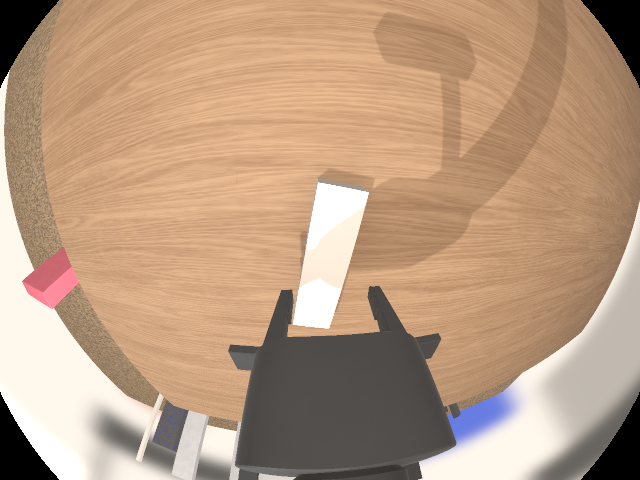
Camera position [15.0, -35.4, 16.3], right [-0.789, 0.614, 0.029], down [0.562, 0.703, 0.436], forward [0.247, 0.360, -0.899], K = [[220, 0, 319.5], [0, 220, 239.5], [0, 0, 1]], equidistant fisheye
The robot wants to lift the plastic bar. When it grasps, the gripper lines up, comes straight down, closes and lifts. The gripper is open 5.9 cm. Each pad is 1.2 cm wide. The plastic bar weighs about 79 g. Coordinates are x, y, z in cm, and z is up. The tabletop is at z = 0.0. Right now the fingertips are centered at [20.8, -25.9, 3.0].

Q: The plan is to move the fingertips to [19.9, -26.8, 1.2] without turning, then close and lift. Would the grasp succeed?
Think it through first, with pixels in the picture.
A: Open fingertips: [296, 267] and [367, 265]
Their height above the table: 1.2 cm
Way in: clear.
The fingers overlap it by 0.7 cm from their tips.
Width at the pads: 3.7 cm
Once gripped, the pads press on it about 10° from head-on.
Weight: about 79 g
Center of mass: [324, 264], 0.1 cm horizontally from the middle of where it's gripped
The pads can hold that.
Answer: Yes.

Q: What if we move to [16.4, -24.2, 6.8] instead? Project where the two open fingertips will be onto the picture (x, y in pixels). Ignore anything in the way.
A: [360, 315] and [443, 304]

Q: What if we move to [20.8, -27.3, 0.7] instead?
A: [284, 267] and [354, 264]
